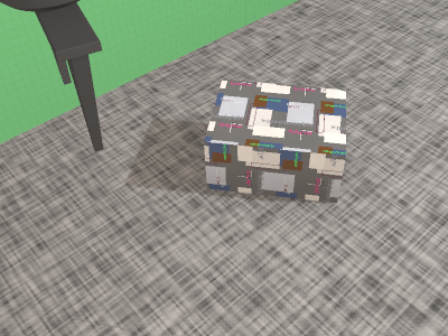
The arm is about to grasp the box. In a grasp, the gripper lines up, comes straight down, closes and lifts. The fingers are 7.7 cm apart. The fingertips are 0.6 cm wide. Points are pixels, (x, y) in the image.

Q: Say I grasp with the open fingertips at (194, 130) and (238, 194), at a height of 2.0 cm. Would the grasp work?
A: No.
